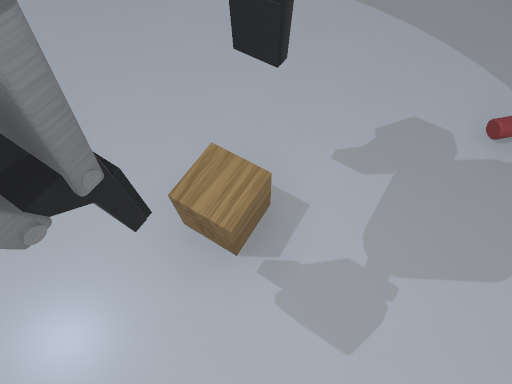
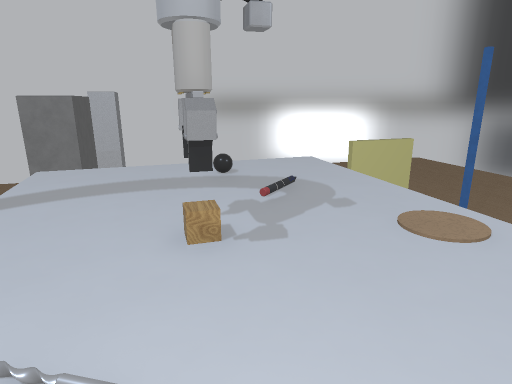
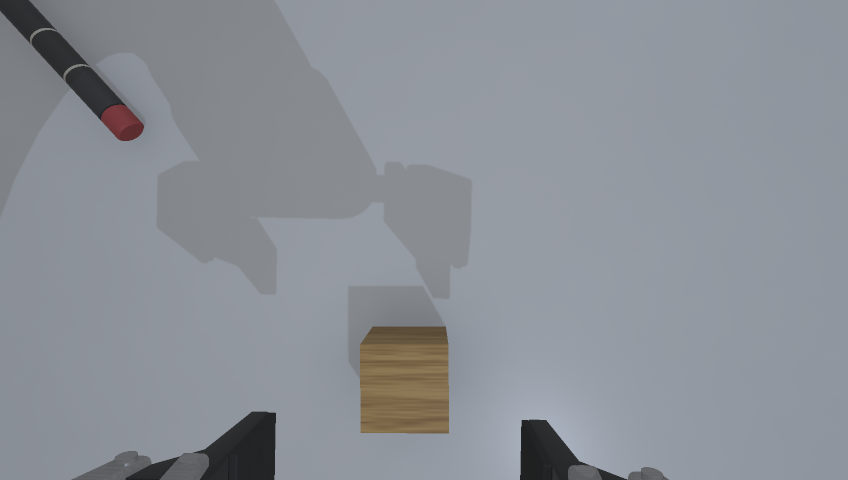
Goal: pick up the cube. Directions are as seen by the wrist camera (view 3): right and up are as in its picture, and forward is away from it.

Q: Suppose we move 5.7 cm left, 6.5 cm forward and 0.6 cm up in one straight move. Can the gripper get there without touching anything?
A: No.
